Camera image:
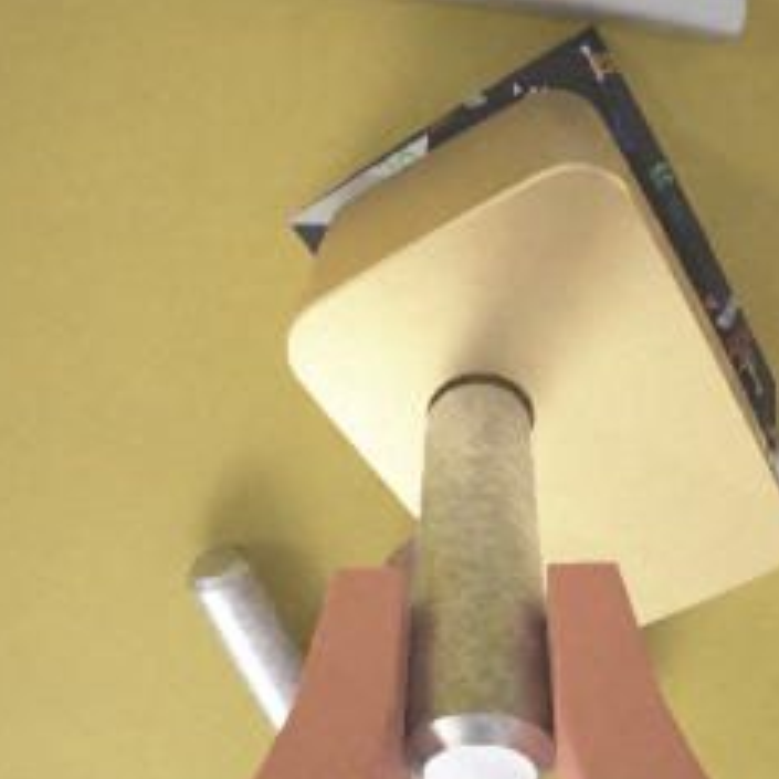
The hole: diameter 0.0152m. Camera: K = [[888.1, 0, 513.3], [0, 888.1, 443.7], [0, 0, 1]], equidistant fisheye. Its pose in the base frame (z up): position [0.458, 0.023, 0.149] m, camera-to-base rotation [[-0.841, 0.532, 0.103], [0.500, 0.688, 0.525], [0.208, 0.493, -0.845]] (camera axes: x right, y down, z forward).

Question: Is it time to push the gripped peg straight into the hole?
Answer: Yes. It's lined up and straight, so guide it straight in.
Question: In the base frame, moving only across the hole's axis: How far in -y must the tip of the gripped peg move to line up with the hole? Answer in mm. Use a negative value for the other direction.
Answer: 0
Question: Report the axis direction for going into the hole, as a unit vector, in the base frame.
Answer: [-0.21, 0.00, -0.98]
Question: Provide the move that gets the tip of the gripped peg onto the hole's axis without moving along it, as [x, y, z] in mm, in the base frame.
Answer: [-0.3, 0.1, 0.1]
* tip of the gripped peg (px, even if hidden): (478, 419)
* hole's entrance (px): (480, 418)
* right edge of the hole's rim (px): (534, 419)
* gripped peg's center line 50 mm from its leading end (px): (479, 715)
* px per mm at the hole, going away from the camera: 5.9
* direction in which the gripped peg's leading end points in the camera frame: [-0.03, -0.59, 0.81]
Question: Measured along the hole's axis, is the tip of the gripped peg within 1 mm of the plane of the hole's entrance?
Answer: yes
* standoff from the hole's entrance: 0 mm
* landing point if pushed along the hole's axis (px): (478, 418)
